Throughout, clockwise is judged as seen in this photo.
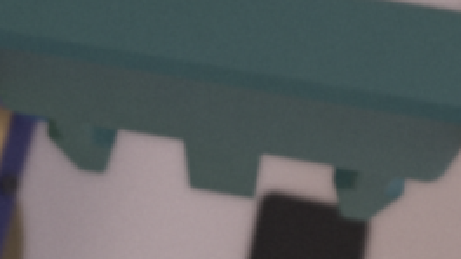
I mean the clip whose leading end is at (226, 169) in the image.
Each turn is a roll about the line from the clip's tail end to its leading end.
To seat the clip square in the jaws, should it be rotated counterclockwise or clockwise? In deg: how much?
Counterclockwise, 10°
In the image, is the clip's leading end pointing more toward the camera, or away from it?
Away
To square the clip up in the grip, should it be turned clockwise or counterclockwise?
Counterclockwise
